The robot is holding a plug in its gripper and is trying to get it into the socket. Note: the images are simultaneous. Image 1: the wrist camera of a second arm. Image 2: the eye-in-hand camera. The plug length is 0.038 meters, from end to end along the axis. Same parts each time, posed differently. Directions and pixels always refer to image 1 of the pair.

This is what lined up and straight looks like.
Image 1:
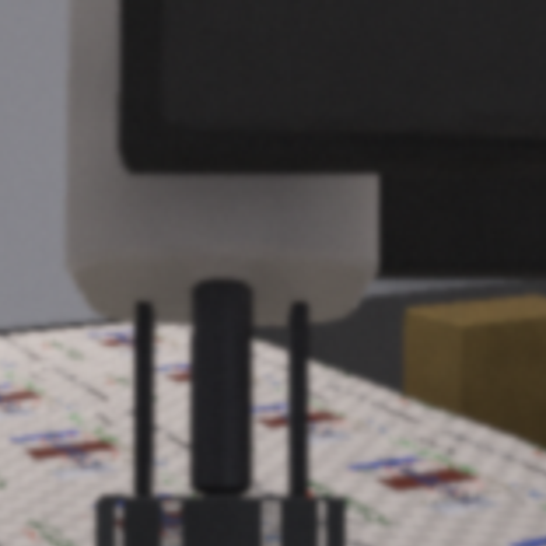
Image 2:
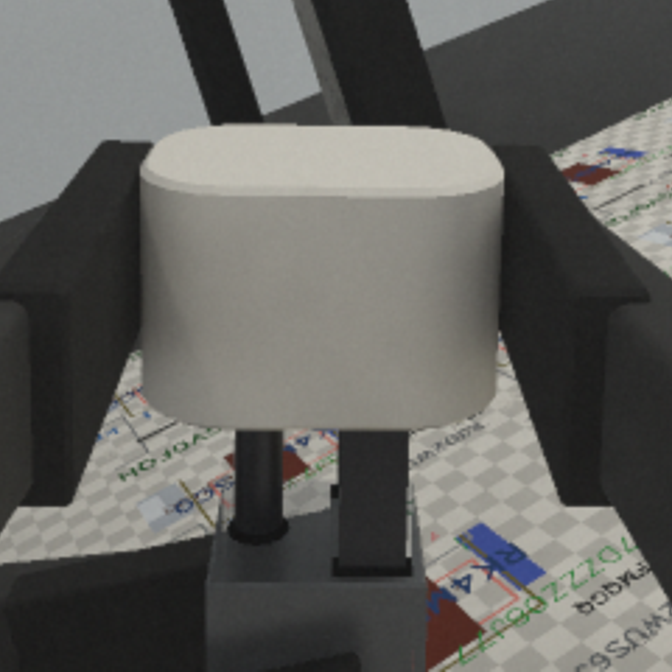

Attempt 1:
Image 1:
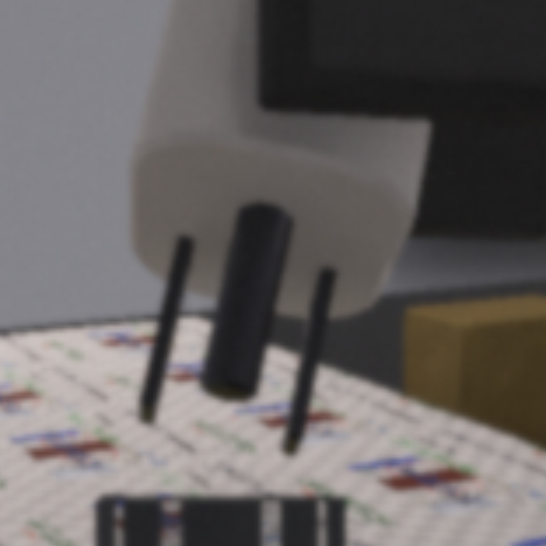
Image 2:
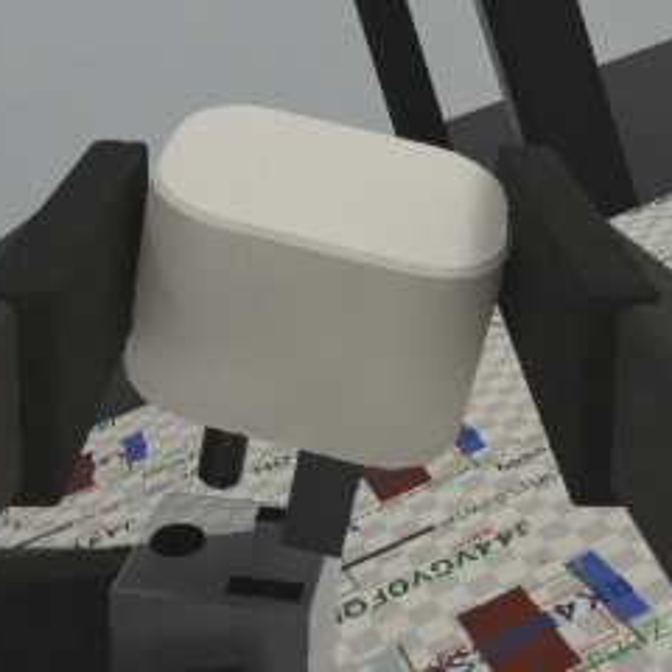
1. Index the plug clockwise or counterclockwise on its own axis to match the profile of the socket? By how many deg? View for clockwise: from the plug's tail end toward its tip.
2 degrees clockwise
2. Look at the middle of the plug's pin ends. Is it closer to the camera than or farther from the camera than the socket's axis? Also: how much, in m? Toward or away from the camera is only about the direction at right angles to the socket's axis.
0.0045 m farther
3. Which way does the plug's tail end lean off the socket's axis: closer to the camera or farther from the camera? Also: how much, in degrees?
12 degrees farther
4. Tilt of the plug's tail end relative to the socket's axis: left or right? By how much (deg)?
12 degrees right
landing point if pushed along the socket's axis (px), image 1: (222, 499)
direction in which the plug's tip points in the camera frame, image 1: [-0.20, 0.93, -0.30]

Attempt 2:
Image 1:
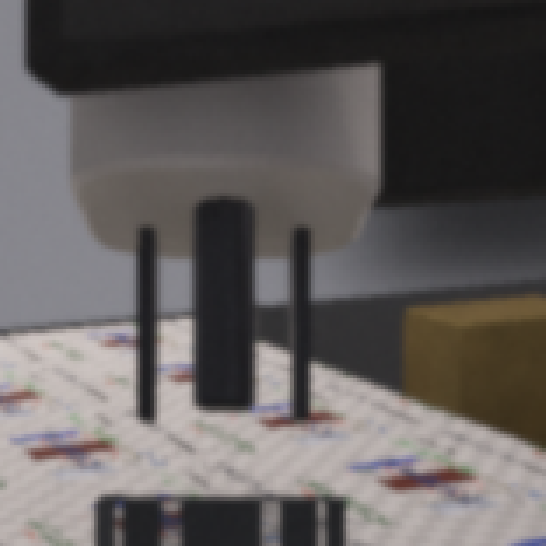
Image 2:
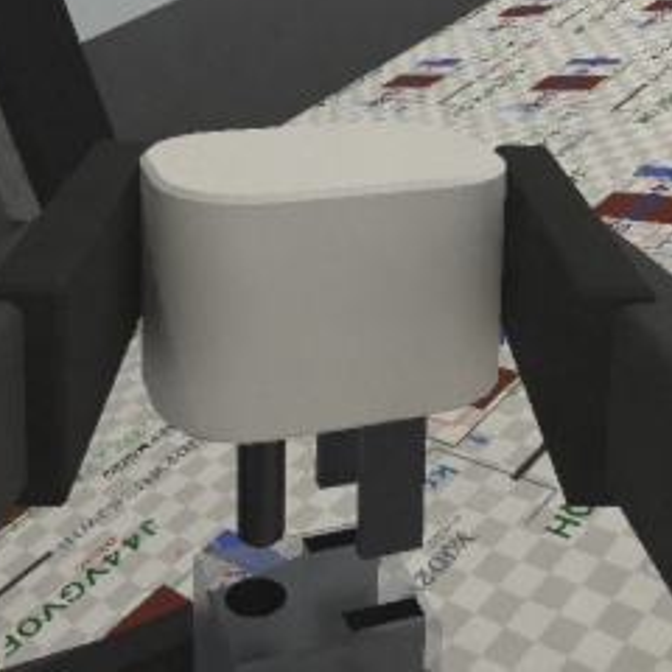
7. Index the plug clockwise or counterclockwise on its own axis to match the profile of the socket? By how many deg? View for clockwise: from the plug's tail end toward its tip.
0 degrees
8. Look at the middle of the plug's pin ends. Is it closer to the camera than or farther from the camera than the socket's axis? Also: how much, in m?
0.0004 m farther
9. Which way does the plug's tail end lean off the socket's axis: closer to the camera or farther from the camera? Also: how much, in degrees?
0 degrees
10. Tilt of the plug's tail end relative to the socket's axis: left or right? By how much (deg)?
0 degrees
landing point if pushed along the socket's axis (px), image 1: (224, 498)
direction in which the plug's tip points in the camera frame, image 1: [0.00, 1.00, -0.10]
